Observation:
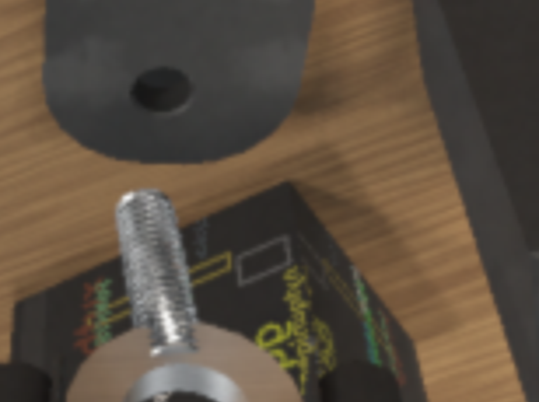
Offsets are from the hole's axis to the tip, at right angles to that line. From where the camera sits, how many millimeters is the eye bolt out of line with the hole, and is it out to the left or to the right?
3.5 mm, to the left
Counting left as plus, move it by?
-3.5 mm
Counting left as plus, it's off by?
3.5 mm
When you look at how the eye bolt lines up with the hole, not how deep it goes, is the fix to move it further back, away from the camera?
Yes
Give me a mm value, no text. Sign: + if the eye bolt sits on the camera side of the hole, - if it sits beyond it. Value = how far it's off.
2.1
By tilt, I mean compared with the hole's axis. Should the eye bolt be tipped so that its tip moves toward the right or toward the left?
Its tip should move toward the right.
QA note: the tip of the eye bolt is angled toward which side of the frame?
Left
